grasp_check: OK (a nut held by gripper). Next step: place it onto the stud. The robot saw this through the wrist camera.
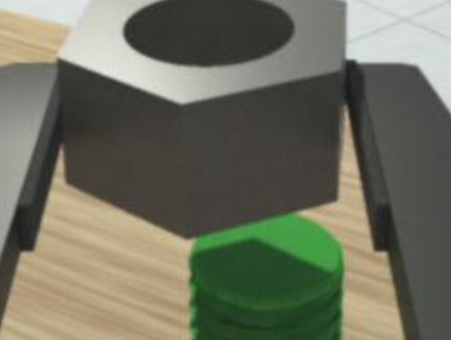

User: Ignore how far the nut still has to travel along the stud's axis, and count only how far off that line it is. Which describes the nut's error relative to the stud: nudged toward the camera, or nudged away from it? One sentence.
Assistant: It's nudged away from the camera.
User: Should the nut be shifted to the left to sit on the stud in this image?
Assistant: No
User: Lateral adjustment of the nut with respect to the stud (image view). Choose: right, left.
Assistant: Right
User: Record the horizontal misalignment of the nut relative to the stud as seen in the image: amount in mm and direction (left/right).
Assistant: 5.4 mm left
